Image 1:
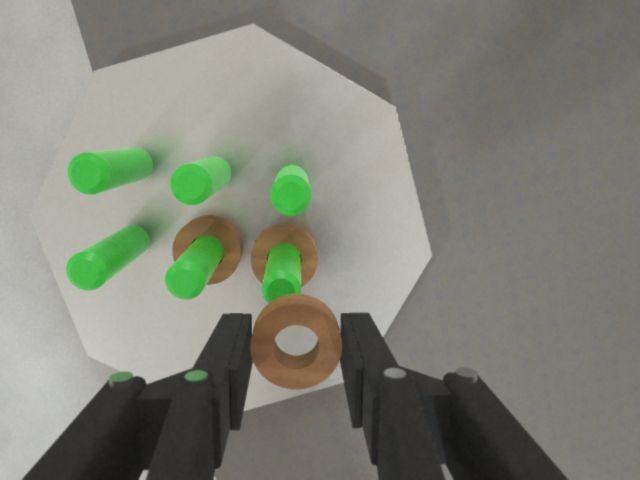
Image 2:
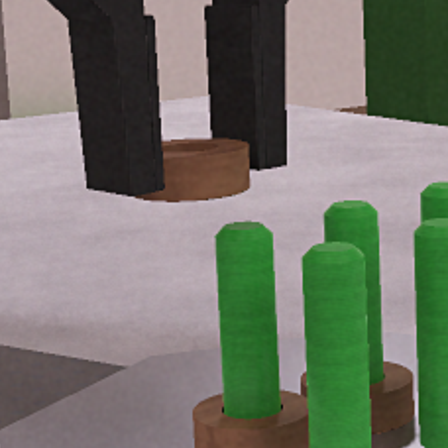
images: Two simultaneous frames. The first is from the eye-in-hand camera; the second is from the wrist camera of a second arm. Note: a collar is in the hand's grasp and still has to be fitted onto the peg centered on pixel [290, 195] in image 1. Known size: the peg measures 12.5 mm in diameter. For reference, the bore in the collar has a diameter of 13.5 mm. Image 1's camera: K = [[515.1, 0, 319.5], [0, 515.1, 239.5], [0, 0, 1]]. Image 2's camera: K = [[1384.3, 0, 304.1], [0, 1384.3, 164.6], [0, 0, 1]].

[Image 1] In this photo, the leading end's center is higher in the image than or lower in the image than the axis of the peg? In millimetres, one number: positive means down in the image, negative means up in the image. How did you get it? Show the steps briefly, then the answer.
Leading end at (296,334), peg at (290,195)
Gap along the axis ≈ 7.3 mm
Pushed straight on, it lands at (296,326)
Its miss has a component of 130.0 px down in the image
Scale that way ≈ 3.13 px/mm
Offset = 130.0 / 3.13 = 41.5 mm
=> +41.5

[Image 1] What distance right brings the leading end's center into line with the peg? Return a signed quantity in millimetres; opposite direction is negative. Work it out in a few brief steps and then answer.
Leading end at (296,334), peg at (290,195)
Gap along the axis ≈ 7.3 mm
Pushed straight on, it lands at (296,326)
Its miss has a component of 4.1 px right
Scale that way ≈ 3.23 px/mm
Offset = 4.1 / 3.23 = 1.3 mm
=> -1.3
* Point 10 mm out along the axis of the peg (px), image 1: (290,200)
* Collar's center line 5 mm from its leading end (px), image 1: (296,341)
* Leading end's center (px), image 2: (190,190)
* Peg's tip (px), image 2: (332,246)
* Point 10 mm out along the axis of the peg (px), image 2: (330,197)
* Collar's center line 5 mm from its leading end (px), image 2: (188,167)
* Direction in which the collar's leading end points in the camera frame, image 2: [0.04, 0.99, 0.17]
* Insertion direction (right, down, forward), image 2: [0.04, 0.99, 0.17]
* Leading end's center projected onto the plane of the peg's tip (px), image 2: (191,223)
